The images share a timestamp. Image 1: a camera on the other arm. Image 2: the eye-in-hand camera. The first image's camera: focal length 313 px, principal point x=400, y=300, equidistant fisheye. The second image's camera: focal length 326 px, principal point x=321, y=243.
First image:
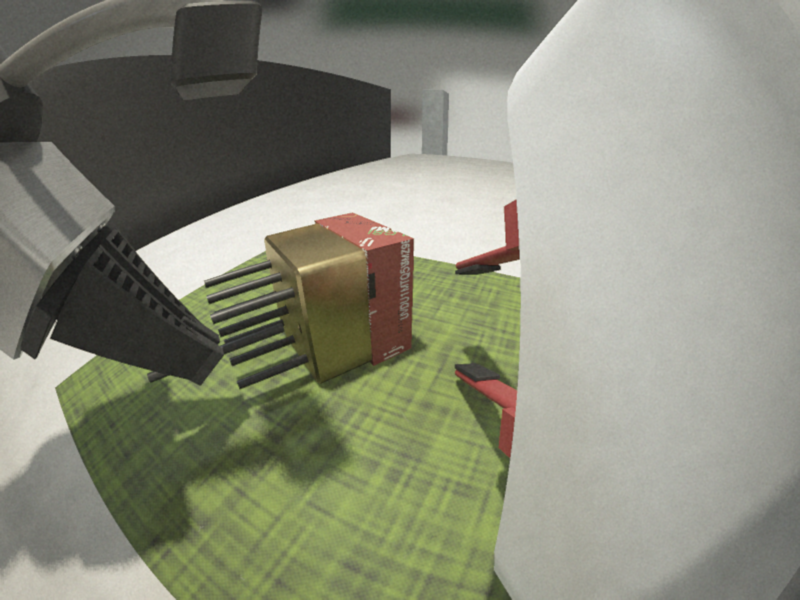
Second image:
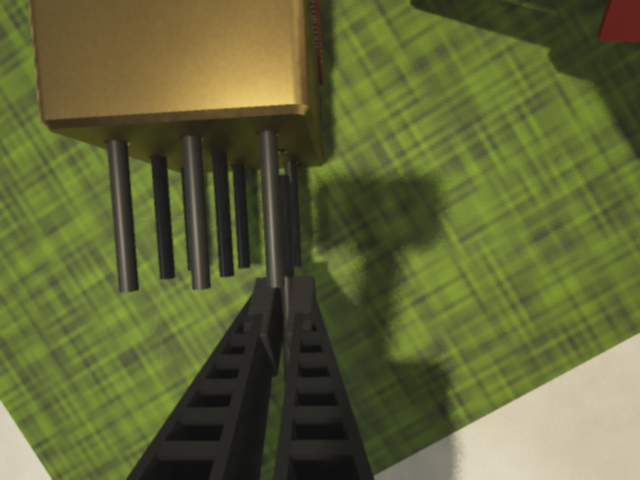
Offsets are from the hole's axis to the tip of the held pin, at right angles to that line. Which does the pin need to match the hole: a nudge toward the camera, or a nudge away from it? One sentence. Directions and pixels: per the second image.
It needs a nudge away from the camera.
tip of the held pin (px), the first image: x=282, y=327
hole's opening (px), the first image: x=299, y=327
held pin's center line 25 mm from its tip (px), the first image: x=233, y=345
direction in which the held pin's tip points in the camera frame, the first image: [0.81, -0.31, 0.50]
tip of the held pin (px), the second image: x=281, y=175
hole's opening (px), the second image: x=281, y=151
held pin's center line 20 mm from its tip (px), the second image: x=284, y=242
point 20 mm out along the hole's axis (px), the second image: x=284, y=215
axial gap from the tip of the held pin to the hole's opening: 8.1 mm
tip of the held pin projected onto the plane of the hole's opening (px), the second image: x=280, y=148
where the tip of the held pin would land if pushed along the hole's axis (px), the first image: x=298, y=321
